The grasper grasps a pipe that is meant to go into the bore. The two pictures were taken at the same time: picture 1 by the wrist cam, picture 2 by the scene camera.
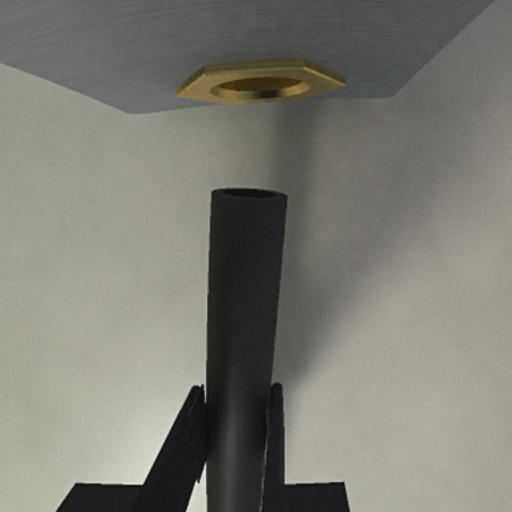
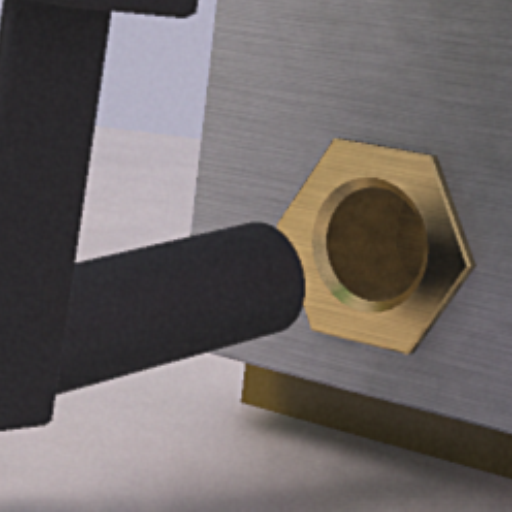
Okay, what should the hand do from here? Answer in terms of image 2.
Tilt the pipe's rear end 6 degrees toward the top of the picture and 10 degrees to the near side, pivoting on its tip. Move the pipe 3 mm toward the top of the picture and 5 mm to the near side. Then guide it straight in.
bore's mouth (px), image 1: [260, 89]
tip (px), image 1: [249, 193]
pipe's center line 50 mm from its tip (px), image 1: [238, 388]
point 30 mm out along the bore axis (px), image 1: [267, 226]
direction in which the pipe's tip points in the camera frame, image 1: [0.08, -0.87, -0.48]
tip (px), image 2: [263, 277]
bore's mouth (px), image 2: [368, 244]
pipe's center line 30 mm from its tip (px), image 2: [117, 314]
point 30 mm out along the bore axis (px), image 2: [259, 254]
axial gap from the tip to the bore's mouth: 23 mm
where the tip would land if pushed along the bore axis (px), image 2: [345, 269]
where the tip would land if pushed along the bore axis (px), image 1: [244, 94]
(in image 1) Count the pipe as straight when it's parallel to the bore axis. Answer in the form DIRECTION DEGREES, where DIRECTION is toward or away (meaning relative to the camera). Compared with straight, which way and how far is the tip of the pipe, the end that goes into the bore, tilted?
toward 9
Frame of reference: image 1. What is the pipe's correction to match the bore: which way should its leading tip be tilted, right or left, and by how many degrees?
Left, 7 degrees
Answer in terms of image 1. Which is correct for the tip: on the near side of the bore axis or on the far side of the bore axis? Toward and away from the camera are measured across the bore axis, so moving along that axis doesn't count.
far side
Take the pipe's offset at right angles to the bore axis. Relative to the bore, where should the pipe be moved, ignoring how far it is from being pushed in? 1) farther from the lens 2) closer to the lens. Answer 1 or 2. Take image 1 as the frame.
2
